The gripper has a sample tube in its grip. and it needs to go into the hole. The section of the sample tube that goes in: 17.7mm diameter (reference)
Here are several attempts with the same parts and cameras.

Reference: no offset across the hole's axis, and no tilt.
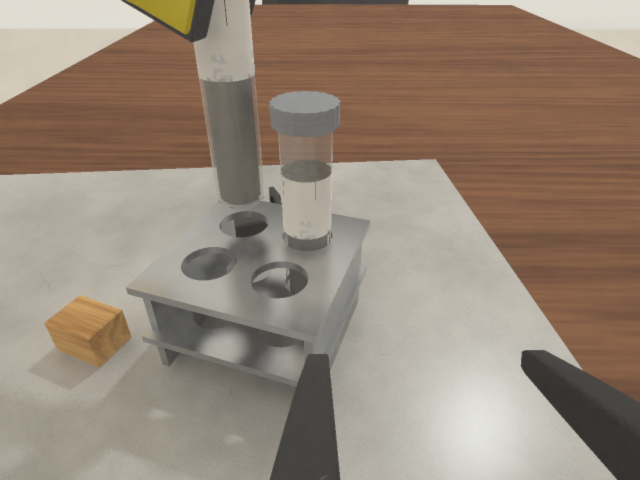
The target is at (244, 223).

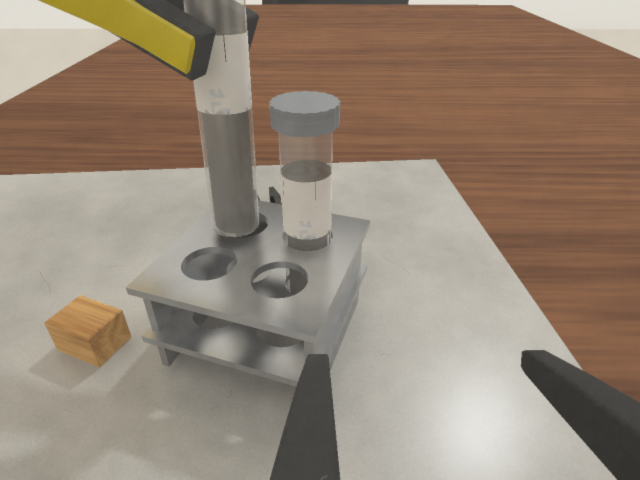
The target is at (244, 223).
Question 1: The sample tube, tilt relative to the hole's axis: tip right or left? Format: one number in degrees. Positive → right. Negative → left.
-2
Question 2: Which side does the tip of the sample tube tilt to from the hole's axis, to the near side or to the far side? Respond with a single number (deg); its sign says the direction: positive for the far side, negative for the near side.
-2
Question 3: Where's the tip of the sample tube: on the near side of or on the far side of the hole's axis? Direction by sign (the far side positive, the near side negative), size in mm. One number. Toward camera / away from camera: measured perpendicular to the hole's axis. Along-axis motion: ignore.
-4.2

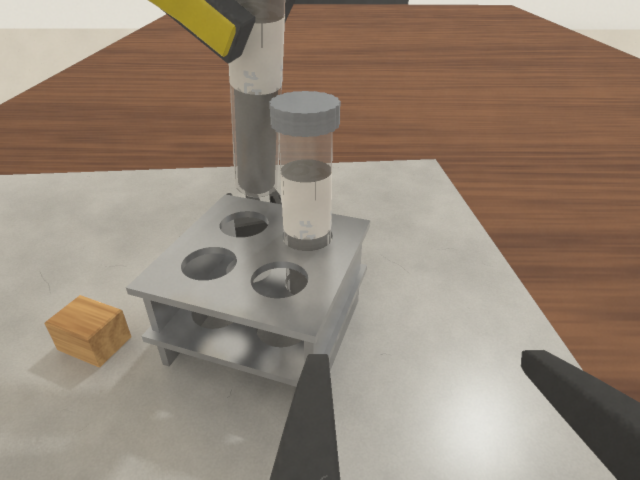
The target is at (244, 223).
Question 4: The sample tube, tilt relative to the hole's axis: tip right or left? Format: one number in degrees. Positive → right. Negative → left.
-4
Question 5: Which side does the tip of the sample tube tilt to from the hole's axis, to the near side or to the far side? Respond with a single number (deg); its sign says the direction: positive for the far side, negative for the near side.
12
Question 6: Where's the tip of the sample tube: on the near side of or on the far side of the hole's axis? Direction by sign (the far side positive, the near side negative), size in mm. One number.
16.3

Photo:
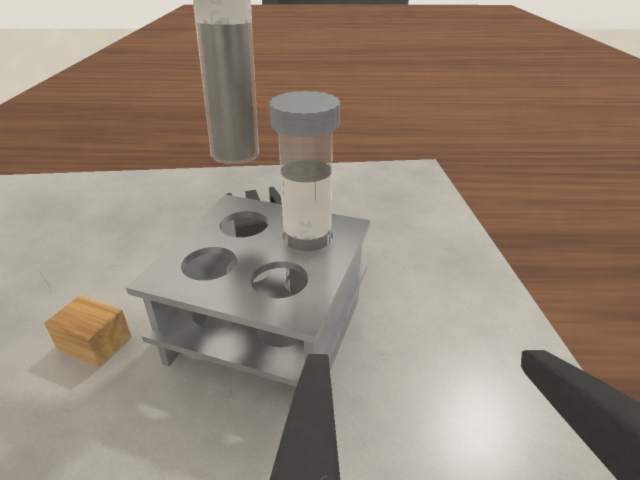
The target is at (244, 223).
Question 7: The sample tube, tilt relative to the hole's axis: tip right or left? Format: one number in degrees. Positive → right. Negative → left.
-2
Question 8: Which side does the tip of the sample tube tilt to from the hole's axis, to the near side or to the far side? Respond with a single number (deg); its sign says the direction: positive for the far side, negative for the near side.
-3
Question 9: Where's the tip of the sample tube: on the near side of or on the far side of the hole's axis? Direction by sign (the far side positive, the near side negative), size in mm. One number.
6.8

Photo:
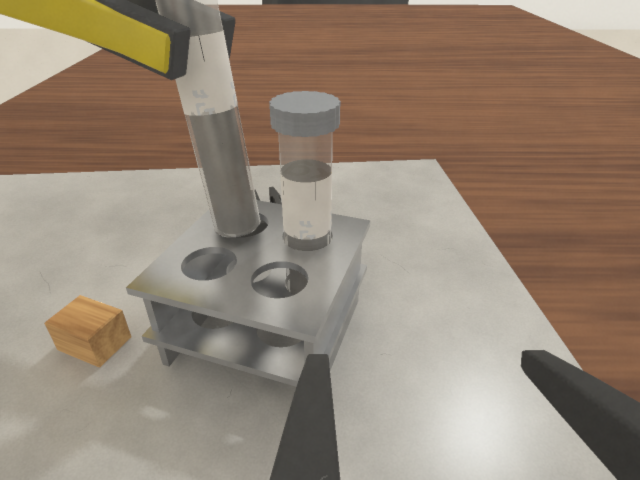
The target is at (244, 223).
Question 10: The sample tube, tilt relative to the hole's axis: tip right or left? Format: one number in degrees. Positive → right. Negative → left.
5
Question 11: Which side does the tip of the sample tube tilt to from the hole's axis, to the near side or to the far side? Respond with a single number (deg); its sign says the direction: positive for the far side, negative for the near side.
-6
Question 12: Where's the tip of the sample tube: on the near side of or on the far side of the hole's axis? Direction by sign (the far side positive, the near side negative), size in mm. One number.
-3.7

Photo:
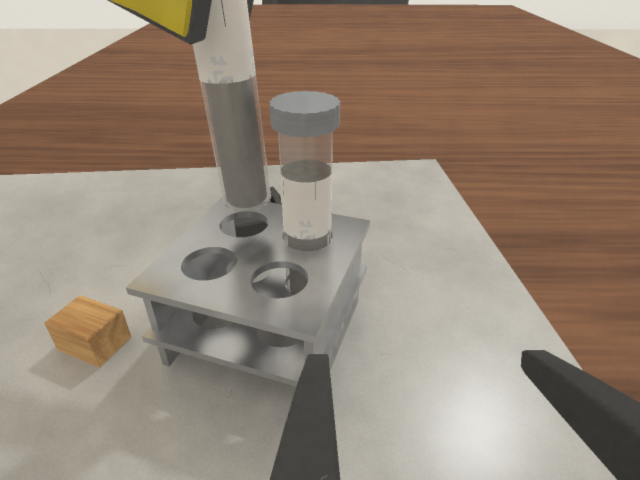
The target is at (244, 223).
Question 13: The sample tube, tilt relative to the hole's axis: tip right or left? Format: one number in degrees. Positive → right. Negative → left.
3
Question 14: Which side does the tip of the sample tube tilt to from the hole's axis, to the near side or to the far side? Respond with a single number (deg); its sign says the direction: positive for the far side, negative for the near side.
-1
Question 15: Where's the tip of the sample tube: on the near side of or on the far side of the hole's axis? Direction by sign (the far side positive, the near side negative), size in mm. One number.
-2.4

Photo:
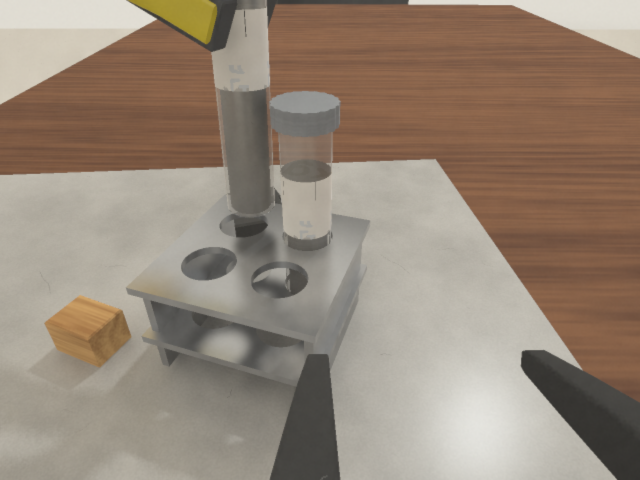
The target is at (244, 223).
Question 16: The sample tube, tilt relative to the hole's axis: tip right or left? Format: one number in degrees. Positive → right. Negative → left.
-1
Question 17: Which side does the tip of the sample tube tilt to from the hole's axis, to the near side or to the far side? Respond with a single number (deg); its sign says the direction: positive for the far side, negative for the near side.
-2
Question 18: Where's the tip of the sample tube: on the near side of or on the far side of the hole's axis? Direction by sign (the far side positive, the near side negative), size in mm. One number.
-1.7

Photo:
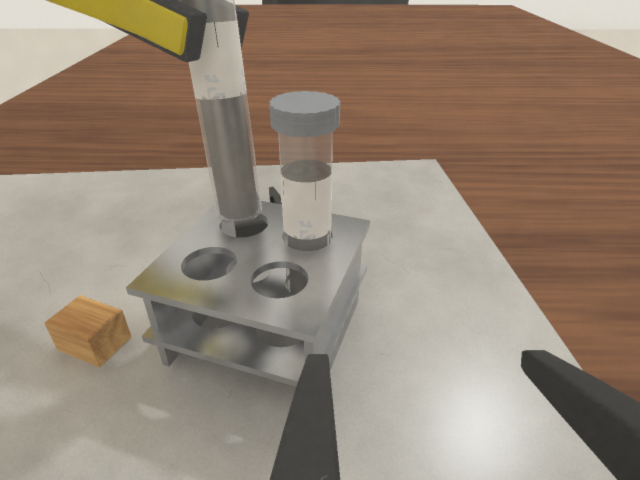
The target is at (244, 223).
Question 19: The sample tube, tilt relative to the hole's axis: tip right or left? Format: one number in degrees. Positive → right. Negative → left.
2
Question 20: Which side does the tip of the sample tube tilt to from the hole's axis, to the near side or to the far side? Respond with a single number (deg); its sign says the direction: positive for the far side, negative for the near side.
-8
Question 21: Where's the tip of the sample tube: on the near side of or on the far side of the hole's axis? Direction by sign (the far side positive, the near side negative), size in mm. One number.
2.9
